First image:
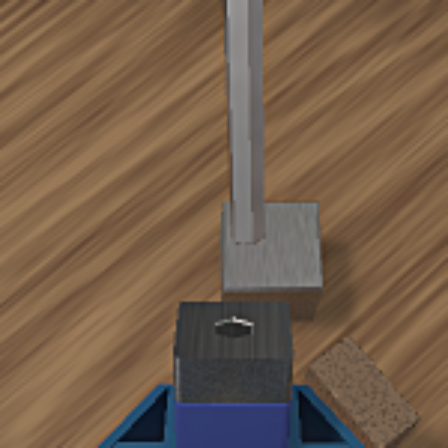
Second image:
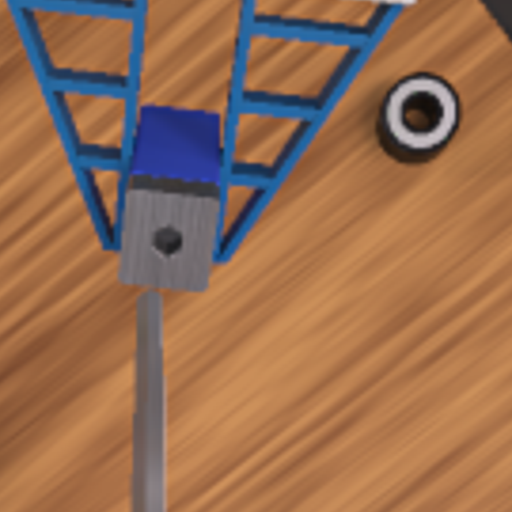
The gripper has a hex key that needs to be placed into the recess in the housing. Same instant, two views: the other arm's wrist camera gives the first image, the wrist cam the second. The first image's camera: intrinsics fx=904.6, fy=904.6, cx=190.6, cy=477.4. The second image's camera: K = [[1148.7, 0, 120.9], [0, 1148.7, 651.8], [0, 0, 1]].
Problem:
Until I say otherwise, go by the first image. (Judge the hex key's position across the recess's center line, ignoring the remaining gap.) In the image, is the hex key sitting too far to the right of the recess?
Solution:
Yes
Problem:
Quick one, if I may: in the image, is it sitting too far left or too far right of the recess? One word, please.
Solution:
right
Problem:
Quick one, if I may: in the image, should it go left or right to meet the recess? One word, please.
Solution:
left
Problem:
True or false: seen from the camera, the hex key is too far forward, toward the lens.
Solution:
False
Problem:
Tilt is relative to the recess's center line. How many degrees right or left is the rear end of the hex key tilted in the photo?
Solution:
2.5° left.
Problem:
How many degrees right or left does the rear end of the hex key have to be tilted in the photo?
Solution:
2.5° right.
